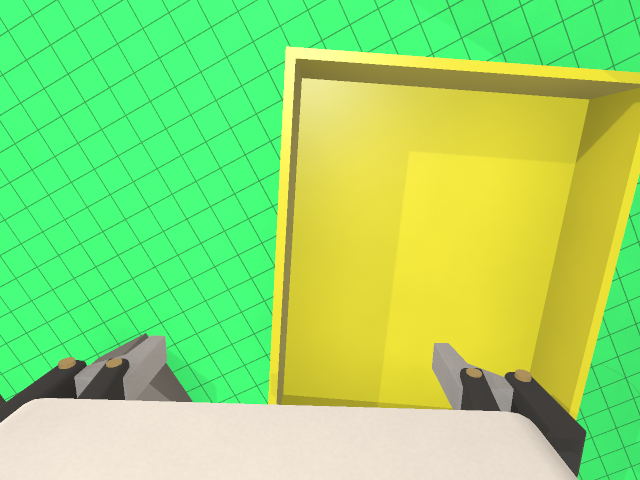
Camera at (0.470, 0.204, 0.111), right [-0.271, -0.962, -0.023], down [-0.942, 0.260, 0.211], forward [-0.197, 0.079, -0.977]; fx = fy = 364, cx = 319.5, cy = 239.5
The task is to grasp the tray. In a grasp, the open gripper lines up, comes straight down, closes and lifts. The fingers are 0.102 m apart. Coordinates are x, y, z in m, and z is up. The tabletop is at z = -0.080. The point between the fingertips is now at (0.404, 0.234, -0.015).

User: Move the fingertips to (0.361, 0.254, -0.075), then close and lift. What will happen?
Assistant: It's held firmly, and lifts cleanly.

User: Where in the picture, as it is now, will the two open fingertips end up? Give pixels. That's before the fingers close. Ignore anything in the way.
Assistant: (206, 372) and (385, 377)

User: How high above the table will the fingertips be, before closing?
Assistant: 0.005 m
